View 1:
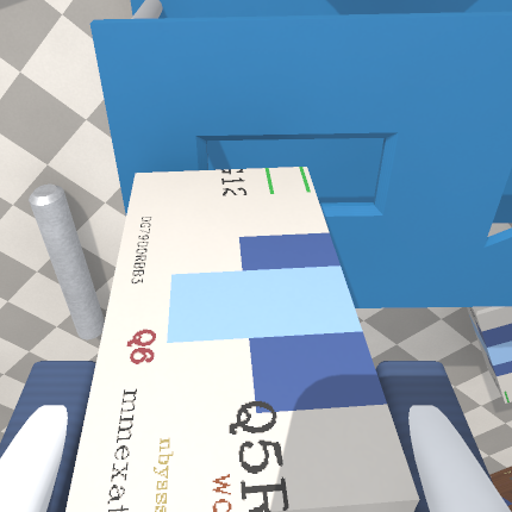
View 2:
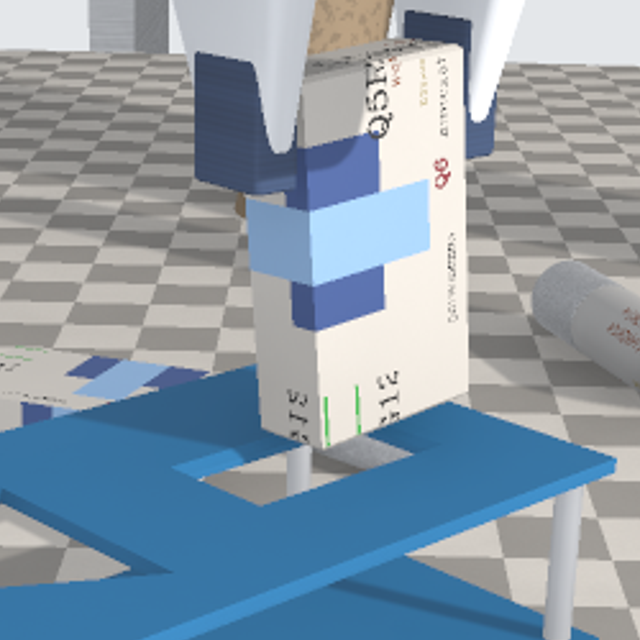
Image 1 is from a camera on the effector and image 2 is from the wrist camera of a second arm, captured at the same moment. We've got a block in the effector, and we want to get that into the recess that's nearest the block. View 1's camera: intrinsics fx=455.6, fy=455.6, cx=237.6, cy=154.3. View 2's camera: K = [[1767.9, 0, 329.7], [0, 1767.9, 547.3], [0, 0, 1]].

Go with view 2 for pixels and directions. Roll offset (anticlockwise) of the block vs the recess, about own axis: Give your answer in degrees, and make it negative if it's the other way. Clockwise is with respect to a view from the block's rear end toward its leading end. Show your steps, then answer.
Across its leading end, its midline runs from [295, 440] to [434, 387]
Matched to the recess, that would run from [296, 441] to [433, 387]
So it's rolled about 1° clockwise
Final answer: -1
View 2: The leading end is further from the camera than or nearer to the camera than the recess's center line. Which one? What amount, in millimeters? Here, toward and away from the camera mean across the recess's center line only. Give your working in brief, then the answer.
View 2: leading end at [367, 413], recess at [309, 455]
View 1: leading end at [222, 196], recess at [294, 178]
Let g be the gap along the axis, d the offset away from view 2's camera, and s the offset to the right in view 2
s ≈ 9.9 mm
In view 2 it looks 7.8 mm out along the axis: 0.93 g + 0.36 d - 0.01 s = 7.8
In view 1 it looks -16.5 mm across the axis (right is positive): -0.83 d - 0.55 s = -16.5
Solving: g = 3.3 mm, d = 13.3 mm
Final answer: 13.3 mm further
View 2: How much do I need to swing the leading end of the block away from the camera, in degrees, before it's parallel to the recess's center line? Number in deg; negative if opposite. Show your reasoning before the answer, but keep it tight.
If it were straight, the block would be seen about 71° from end-on
It's seen about 69° from end-on
Its rear end leans 71 - 69 = 2° nearer to the camera, so its leading end points further from the camera
Final answer: -2
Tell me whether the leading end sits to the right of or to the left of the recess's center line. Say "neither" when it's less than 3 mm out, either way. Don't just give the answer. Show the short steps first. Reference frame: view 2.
Leading end at [367, 413], recess at [309, 455]
Gap along the axis ≈ 3.4 mm
Pushed straight in, it lands at [366, 431]
Its miss has a component of 56.4 px to the right
Scale that way ≈ 5.7 px/mm
Offset = 56.4 / 5.7 = 9.9 mm
Final answer: Right
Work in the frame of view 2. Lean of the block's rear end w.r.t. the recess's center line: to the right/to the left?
Left
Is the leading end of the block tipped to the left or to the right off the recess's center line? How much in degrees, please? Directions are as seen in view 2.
4° right
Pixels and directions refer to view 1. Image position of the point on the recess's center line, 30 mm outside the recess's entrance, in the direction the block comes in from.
[313, 277]
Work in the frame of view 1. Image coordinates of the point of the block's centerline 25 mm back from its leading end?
[228, 284]
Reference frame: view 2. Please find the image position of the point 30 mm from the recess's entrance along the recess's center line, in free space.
[313, 285]
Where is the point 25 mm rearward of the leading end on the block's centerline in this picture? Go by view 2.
[361, 277]
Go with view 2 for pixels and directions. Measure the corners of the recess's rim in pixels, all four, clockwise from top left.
[187, 467], [352, 416], [426, 444], [261, 499]
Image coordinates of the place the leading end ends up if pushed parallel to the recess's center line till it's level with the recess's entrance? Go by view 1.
[222, 187]
